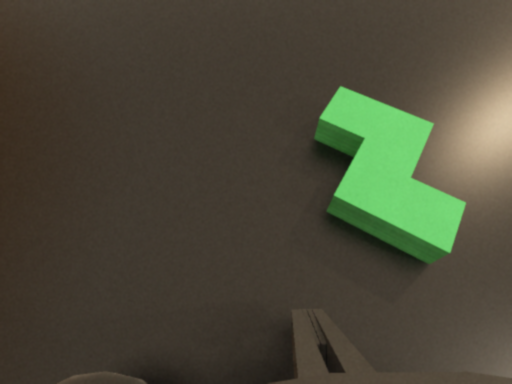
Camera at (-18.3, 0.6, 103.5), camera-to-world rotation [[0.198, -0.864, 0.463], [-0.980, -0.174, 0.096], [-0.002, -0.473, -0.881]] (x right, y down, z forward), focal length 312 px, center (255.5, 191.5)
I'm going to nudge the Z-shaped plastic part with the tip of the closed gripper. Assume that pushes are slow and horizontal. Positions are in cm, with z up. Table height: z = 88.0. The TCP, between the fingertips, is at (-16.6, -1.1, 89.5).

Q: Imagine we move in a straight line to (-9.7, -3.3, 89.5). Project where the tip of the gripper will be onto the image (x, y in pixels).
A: (365, 188)

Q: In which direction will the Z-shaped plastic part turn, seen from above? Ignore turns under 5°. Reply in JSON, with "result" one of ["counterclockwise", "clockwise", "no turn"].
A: {"result": "no turn"}

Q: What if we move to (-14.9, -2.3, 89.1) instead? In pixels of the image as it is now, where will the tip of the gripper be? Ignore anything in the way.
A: (336, 289)
